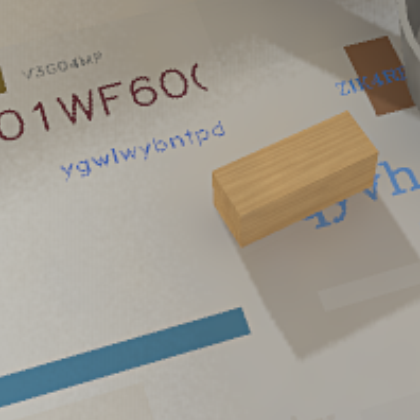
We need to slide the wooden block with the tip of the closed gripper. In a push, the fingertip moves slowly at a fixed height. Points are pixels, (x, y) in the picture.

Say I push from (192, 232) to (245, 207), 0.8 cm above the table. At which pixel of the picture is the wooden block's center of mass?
(294, 178)

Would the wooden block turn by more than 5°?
No.
